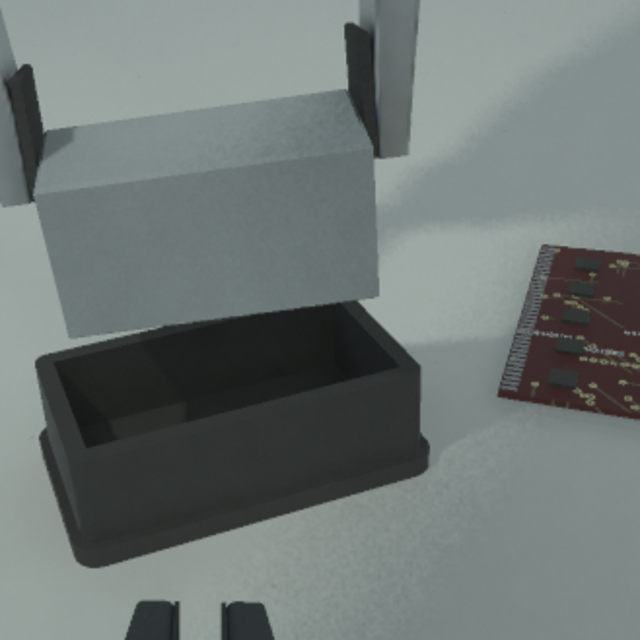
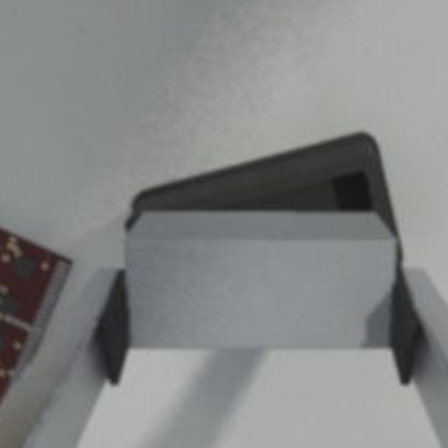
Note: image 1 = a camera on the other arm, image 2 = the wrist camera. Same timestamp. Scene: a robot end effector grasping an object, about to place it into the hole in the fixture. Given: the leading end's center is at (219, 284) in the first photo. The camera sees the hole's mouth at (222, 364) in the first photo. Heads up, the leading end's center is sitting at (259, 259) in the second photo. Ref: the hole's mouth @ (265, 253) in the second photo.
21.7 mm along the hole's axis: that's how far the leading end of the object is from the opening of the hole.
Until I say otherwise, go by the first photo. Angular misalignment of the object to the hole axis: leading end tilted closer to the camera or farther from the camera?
farther
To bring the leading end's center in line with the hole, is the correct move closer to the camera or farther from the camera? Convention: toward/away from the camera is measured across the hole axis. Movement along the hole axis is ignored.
farther
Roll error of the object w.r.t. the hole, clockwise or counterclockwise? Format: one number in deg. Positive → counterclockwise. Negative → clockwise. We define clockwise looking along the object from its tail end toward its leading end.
-16
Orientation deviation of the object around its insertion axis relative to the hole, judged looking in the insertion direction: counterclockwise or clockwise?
clockwise
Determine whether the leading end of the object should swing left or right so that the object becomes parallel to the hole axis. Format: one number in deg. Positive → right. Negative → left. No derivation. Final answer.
-3
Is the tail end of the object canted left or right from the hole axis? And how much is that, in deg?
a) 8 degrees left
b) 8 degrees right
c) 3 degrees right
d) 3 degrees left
d
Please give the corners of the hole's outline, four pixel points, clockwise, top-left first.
(53, 362), (333, 295), (400, 366), (86, 448)
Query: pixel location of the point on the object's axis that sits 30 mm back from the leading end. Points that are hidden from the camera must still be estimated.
(199, 139)
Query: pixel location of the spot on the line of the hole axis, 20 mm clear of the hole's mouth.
(215, 277)
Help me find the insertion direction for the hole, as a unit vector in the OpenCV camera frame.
[0.08, 0.88, 0.48]
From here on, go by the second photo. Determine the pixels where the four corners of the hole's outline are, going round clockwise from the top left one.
(138, 228), (365, 169), (391, 278), (173, 330)
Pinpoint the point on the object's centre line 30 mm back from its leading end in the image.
(260, 295)
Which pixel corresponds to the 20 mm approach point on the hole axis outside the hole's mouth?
(262, 279)
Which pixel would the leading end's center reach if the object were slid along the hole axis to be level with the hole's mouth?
(263, 232)
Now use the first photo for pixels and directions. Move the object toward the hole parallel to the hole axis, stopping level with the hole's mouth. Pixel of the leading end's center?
(227, 380)
